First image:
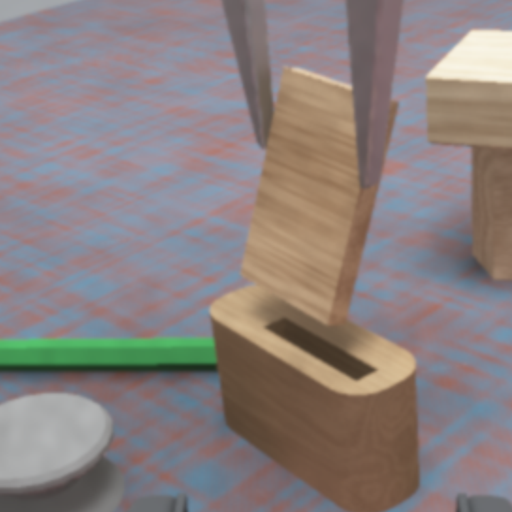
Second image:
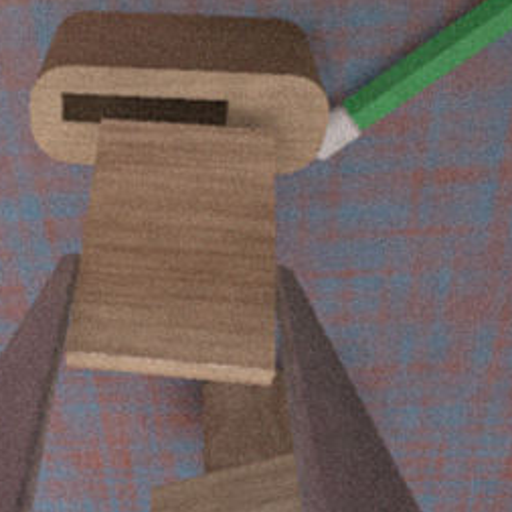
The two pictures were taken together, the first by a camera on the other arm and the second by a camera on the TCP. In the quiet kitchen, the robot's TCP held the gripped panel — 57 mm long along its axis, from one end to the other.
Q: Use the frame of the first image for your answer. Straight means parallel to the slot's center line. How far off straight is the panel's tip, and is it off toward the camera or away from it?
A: 11.4°, toward the camera
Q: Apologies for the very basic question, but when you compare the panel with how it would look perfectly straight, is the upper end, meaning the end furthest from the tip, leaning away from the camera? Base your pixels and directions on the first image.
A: Yes
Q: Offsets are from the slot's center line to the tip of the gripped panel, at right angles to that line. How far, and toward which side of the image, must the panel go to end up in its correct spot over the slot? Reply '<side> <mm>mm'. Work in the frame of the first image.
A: right 6.1mm
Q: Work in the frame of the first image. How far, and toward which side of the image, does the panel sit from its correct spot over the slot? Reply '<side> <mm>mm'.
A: left 6.1mm
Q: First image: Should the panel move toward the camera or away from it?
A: toward
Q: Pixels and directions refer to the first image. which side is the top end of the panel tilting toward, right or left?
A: right
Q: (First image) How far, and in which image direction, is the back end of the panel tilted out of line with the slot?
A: 17.5° to the right
